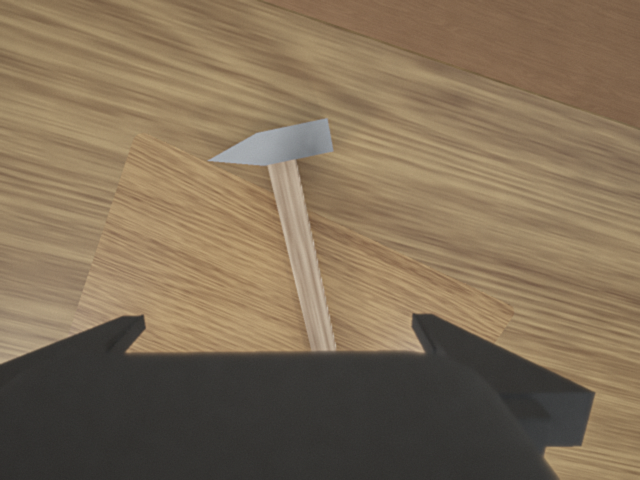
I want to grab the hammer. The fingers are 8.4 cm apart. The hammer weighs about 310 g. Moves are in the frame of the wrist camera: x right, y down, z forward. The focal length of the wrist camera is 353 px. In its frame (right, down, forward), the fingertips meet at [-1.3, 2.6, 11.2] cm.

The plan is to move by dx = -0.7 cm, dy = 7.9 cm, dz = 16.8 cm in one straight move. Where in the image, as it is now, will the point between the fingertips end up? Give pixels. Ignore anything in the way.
[294, 372]

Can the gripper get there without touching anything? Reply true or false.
true
